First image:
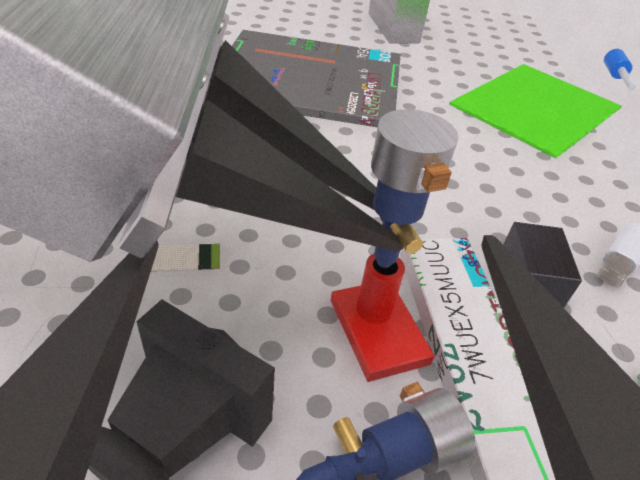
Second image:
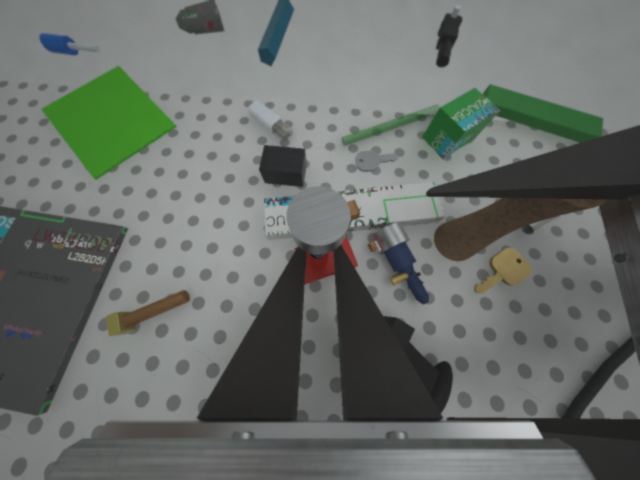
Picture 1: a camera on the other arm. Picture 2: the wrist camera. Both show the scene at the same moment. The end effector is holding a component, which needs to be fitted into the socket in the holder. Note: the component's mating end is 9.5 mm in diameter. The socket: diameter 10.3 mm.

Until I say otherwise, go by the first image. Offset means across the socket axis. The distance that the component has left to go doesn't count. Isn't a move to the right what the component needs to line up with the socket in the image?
Yes
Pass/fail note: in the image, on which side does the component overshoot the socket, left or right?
Left
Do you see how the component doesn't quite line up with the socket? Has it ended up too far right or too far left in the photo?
It's ended up too far left.
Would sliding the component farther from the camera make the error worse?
No
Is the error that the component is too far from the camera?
No
